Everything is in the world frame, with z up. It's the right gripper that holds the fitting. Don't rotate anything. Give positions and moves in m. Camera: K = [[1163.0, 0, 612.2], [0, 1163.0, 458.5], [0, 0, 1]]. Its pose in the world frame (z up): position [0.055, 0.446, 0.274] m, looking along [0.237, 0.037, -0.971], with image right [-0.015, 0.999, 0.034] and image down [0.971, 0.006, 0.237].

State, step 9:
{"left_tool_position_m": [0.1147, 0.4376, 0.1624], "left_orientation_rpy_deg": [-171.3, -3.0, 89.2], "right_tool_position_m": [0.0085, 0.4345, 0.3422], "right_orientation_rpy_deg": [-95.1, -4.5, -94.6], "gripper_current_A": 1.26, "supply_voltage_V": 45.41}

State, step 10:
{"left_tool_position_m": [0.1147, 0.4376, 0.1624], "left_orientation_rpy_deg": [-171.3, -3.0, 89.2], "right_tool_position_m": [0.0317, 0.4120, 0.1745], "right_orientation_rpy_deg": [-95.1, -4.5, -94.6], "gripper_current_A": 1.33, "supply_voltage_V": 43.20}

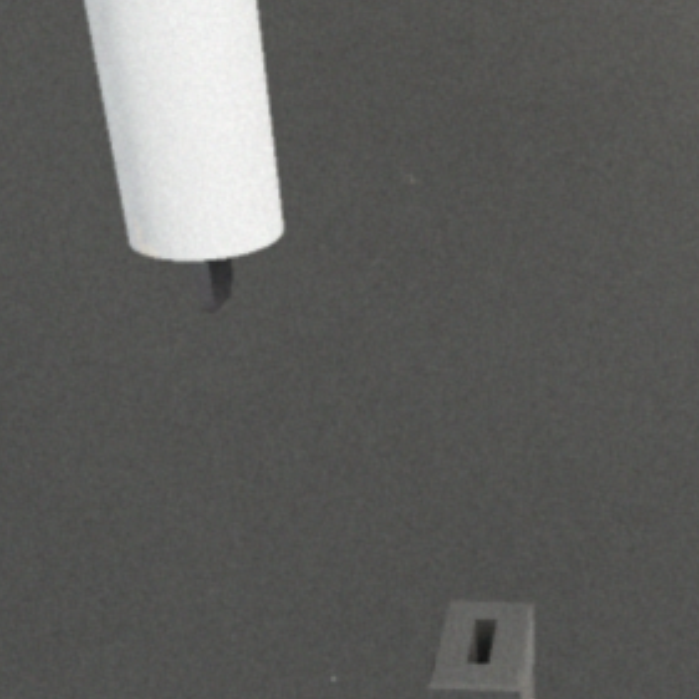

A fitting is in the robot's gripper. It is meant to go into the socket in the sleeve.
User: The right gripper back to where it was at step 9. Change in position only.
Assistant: [-0.0232, 0.0225, 0.1677]
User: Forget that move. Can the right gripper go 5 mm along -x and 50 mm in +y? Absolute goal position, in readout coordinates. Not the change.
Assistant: [0.0267, 0.4620, 0.1745]
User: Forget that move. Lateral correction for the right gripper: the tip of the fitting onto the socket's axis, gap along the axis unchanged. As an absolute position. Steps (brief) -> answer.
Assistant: Now at [0.0317, 0.4120, 0.1745]
Move by [0.0031, 0.0244, 0.0112]
x: 0.0317 + 0.0031 = 0.0348
y: 0.4120 + 0.0244 = 0.4364
z: 0.1745 + 0.0112 = 0.1857
So: [0.0348, 0.4364, 0.1857]
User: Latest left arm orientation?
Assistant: [-171.3, -3.0, 89.2]
